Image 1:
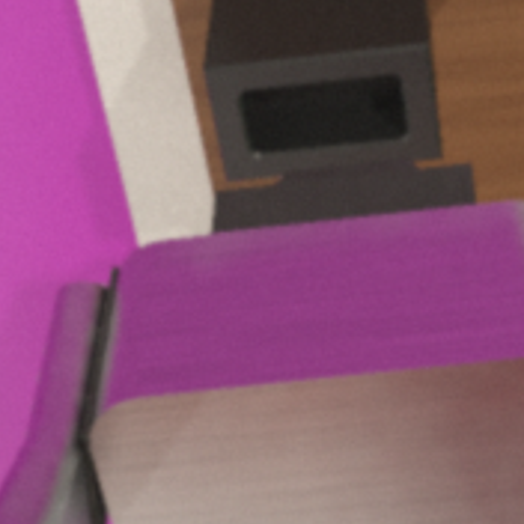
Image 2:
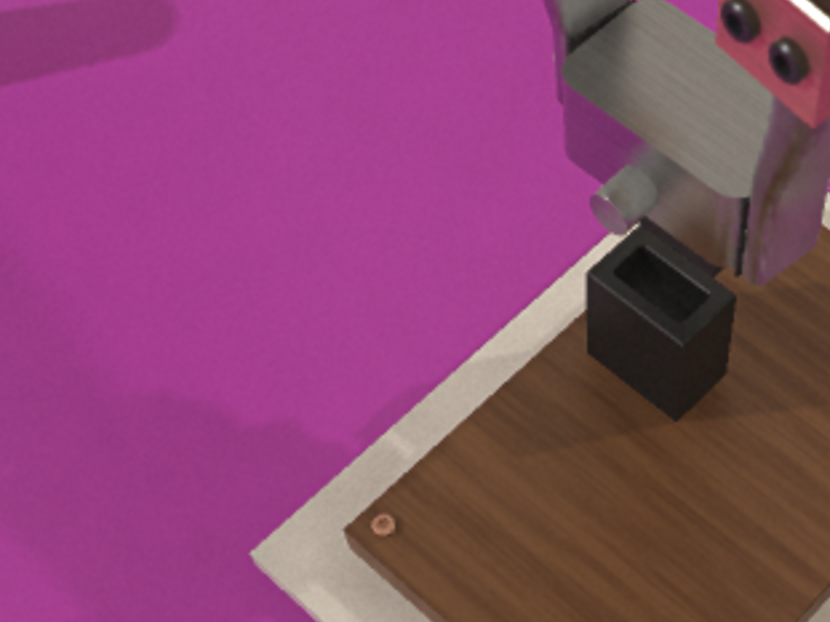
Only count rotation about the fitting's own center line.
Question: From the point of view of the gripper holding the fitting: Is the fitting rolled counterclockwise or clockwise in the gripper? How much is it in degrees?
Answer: 8° counterclockwise
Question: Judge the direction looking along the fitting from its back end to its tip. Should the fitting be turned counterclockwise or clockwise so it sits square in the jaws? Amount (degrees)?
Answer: 8° clockwise
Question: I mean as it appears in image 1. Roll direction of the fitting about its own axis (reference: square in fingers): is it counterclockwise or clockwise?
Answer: counterclockwise
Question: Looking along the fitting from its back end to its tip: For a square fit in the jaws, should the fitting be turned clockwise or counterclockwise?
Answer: clockwise
